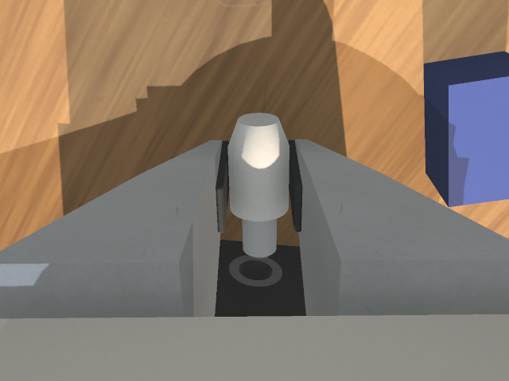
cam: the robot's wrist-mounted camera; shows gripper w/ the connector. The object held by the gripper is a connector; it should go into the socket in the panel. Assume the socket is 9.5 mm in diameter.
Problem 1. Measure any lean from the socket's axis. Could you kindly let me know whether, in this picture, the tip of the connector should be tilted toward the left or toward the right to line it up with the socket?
The tip should be tilted toward the left.
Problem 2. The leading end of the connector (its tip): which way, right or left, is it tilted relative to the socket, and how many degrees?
Right, 7°
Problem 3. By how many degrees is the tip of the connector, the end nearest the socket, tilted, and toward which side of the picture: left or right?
7° to the right
